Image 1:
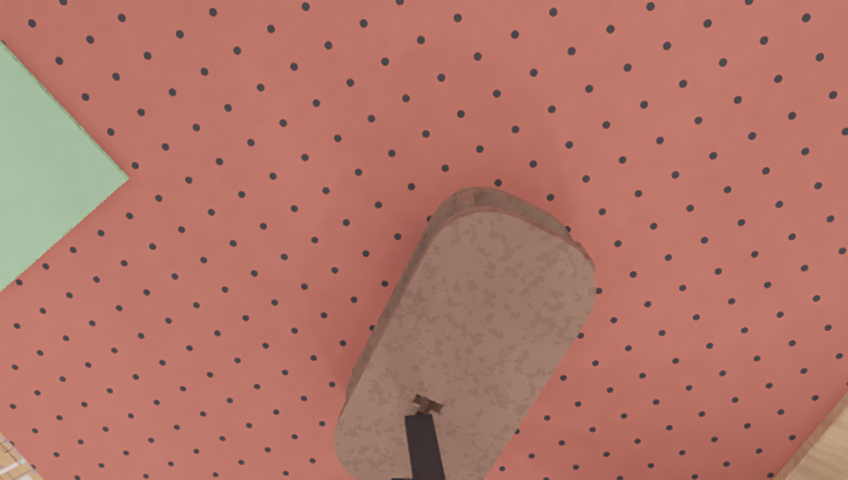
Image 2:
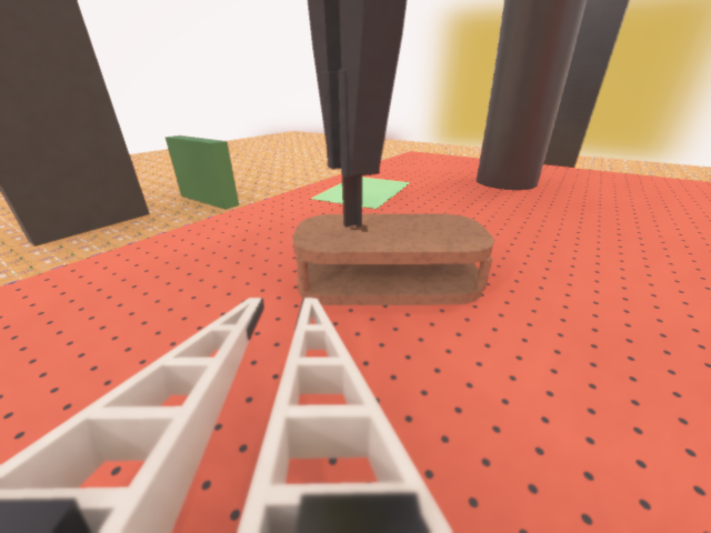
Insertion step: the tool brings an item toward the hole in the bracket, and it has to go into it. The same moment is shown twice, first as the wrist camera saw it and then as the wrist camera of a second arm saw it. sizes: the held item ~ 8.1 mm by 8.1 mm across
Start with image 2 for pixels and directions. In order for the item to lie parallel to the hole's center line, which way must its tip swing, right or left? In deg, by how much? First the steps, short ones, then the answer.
Tip at [351, 224]
20 mm back along its center line: [351, 188]
If it were straight, that would be at [351, 185]
The difference has a component of 0.3 px left
At about 2.11 px/mm, that's 0.3 / 2.11 = 0.1 mm
Its back end leans asin(0.1 / 20) = 0° that way
Answer: 0°
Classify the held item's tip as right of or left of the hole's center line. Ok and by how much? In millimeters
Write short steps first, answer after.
Tip at [351, 224], hole at [359, 228]
Gap along the axis ≈ 2.1 mm
Pushed straight in, it lands at [351, 228]
Its miss has a component of 7.3 px left
Scale that way ≈ 1.95 px/mm
Offset = 7.3 / 1.95 = 3.7 mm
Answer: 3.7 mm left
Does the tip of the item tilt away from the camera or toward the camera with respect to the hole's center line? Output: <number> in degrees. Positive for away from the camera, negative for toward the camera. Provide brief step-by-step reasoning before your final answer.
If it were straight, the item would be seen about 68° from end-on
It's seen about 58° from end-on
Its back end leans 68 - 58 = 10° toward the camera, so its tip points away from the camera
Answer: 10
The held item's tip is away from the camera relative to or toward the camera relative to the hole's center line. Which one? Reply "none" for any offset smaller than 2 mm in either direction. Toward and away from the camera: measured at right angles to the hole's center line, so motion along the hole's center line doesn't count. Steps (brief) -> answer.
Image 2: tip at [351, 224], hole at [359, 228]
Image 1: tip at [418, 425], hole at [423, 411]
Let g be the gap along the axis, d the offset away from image 2's camera, and s the offset to the right in image 2
s ≈ -3.7 mm
In image 2 it looks 2.0 mm out along the axis: 0.92 g + 0.38 d = 2.0
In image 1 it looks -1.5 mm across the axis (right is positive): -0.92 d + 0.39 s = -1.5
Solving: g = 2.1 mm, d = 0.1 mm
Answer: none
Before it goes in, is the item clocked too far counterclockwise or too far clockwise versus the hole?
counterclockwise
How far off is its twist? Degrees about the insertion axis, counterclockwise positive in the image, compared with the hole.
+25
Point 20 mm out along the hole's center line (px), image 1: [421, 457]
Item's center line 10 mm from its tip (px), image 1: [422, 450]
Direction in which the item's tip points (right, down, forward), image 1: [-0.13, -0.40, 0.91]
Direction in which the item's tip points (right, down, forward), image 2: [0.01, 0.77, 0.64]
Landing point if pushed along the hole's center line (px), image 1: [418, 421]
